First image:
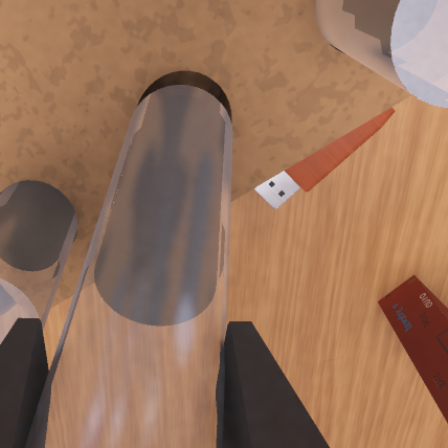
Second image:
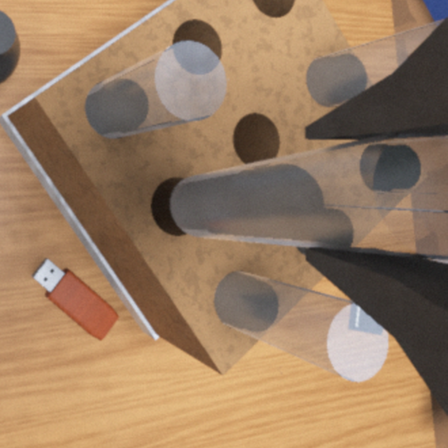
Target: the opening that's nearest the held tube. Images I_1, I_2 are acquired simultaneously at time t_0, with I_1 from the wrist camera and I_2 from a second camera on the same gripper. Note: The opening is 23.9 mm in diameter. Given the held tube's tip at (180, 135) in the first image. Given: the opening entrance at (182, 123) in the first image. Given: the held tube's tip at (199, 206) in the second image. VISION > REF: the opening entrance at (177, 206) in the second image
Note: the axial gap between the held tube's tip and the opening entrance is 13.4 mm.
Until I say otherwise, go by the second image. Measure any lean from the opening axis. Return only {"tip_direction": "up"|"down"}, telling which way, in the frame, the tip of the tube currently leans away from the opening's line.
{"tip_direction": "down"}
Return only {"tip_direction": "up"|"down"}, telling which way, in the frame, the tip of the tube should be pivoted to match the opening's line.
{"tip_direction": "up"}
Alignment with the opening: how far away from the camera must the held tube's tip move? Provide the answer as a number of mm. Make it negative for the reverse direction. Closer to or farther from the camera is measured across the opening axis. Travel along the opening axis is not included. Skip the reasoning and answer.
-1
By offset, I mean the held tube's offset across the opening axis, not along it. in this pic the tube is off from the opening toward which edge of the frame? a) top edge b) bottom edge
a
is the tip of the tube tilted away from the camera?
yes
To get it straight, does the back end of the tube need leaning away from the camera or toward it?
Away from the camera
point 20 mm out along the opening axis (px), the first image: (184, 146)
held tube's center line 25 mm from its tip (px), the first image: (169, 193)
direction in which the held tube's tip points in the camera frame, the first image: [0.15, -0.69, 0.71]
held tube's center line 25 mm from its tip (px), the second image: (234, 204)
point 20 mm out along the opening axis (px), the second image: (209, 209)
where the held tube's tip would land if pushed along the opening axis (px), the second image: (178, 204)
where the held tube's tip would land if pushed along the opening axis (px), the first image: (179, 120)
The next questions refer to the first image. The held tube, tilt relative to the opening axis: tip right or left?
right
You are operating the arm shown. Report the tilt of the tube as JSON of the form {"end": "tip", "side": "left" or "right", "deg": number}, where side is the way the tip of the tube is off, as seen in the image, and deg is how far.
{"end": "tip", "side": "right", "deg": 5}
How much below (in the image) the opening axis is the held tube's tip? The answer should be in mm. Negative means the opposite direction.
-1
